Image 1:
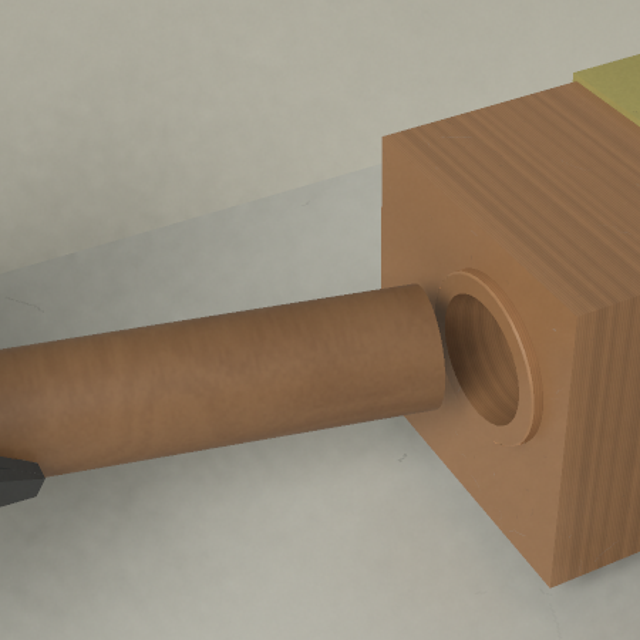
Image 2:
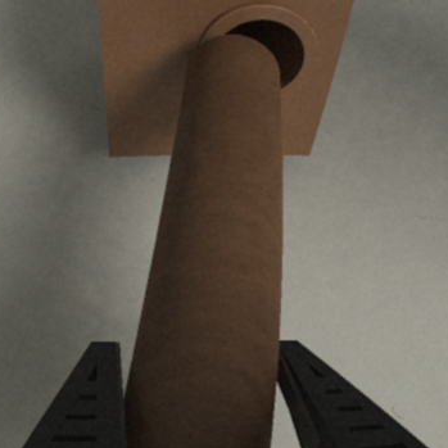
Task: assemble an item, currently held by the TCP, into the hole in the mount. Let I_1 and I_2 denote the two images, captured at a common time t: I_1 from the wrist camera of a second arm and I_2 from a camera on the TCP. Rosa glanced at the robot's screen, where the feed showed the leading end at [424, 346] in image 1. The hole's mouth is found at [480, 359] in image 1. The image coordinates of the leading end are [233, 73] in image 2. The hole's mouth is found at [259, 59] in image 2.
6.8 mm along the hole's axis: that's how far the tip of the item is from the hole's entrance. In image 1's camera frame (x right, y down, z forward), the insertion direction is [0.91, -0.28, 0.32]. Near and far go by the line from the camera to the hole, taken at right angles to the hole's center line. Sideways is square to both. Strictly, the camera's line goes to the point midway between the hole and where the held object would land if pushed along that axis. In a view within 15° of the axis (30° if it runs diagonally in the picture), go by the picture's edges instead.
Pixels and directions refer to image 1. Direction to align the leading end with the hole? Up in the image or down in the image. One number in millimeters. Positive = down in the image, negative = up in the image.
5.5

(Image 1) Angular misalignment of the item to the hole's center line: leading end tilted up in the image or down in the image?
down

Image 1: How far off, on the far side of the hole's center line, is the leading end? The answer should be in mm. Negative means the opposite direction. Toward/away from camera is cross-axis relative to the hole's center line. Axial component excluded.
6.0

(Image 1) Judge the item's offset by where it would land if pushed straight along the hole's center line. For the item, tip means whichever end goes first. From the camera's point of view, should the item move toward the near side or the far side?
Toward the near side.

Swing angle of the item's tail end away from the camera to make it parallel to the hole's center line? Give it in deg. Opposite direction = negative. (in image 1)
-8

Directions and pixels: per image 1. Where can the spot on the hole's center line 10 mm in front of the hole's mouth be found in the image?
[432, 376]

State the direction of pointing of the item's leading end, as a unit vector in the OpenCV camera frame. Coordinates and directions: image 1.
[0.97, -0.15, 0.17]

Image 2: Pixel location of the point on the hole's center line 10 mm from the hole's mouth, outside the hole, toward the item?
[267, 81]

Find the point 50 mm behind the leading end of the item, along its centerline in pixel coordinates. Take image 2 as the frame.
[221, 223]

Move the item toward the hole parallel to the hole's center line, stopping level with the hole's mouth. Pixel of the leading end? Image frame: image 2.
[228, 58]

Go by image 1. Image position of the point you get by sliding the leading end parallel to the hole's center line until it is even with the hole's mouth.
[456, 335]
